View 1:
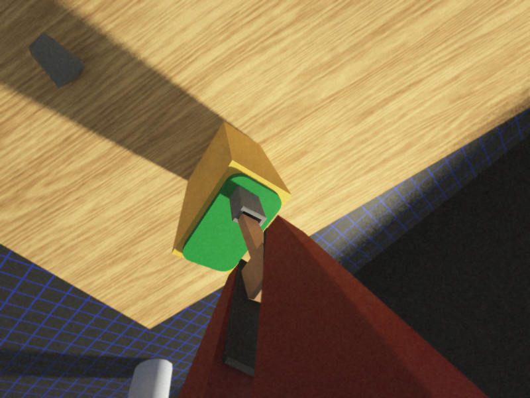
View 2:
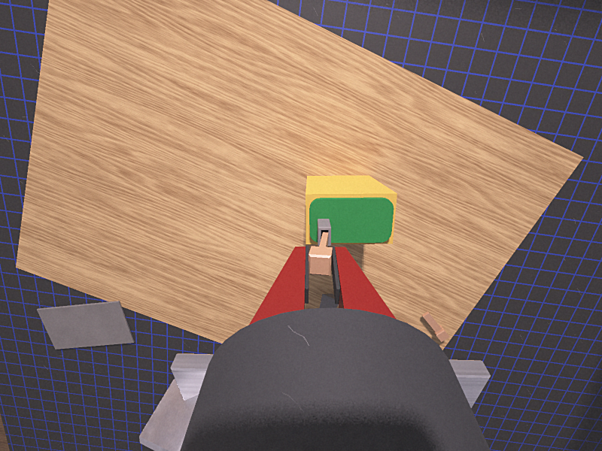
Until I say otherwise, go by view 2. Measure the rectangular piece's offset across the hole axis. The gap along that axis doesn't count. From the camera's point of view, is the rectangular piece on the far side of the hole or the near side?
The far side
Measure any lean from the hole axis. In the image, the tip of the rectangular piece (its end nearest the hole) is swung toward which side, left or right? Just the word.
right
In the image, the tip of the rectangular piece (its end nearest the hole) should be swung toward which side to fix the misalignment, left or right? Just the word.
left
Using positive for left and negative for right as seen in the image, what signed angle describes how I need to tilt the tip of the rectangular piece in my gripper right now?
7°
